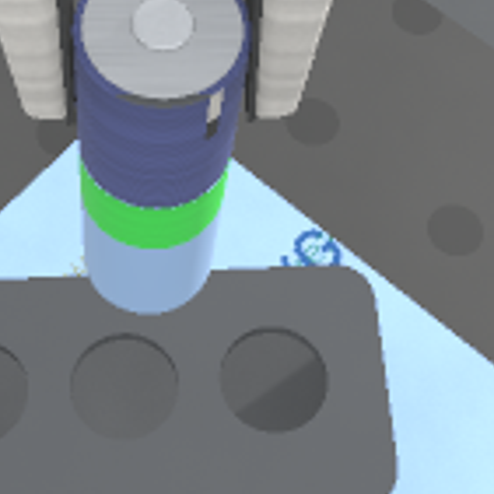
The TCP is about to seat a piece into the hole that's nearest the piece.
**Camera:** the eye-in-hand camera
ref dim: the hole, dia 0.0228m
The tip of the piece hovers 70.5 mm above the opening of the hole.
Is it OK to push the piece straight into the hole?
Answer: Not yet. Shift the piece 6 mm left. Then guide it straight in.

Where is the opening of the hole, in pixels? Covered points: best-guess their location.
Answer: (124, 385)

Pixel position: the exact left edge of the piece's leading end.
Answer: (83, 256)

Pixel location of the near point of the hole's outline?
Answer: (126, 440)

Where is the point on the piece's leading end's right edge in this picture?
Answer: (212, 249)

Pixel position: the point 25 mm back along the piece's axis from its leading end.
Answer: (152, 188)

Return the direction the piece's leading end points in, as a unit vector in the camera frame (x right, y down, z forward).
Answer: [-0.05, 0.49, 0.87]

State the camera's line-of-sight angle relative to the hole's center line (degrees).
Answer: 17

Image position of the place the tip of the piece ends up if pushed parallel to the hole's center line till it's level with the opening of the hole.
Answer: (151, 385)
